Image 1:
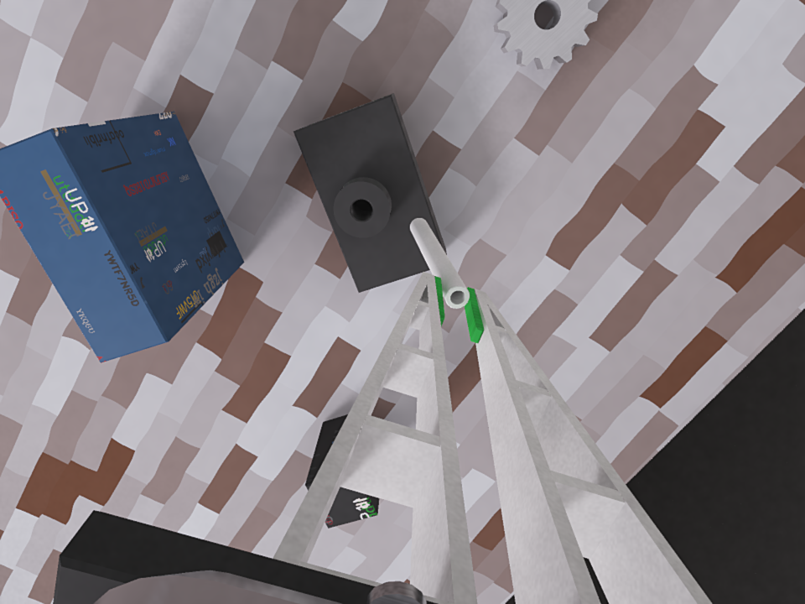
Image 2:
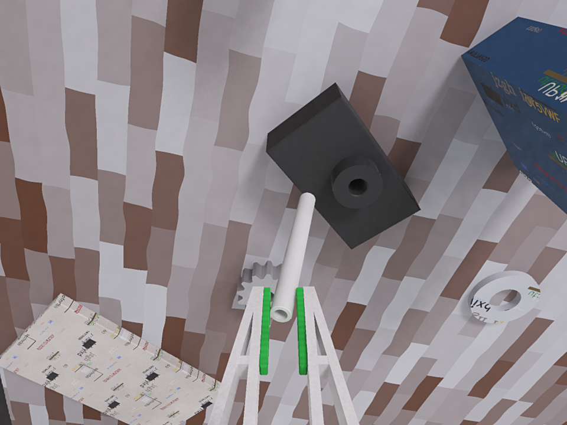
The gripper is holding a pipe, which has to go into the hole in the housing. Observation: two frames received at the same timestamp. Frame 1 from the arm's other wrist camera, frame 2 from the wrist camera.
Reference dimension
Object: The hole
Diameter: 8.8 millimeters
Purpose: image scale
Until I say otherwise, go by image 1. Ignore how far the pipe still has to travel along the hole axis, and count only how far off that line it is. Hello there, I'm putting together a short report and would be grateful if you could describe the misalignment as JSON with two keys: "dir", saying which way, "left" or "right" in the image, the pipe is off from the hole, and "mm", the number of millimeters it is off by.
{"dir": "right", "mm": 23.3}

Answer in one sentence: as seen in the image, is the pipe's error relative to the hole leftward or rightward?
Its error is rightward.

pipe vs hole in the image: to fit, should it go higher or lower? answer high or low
high

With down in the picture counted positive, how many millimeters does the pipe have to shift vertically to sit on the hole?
-5.0 mm

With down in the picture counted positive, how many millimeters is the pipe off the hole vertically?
5.0 mm

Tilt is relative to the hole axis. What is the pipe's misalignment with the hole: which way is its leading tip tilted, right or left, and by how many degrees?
Left, 9 degrees

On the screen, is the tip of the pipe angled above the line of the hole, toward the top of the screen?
Yes
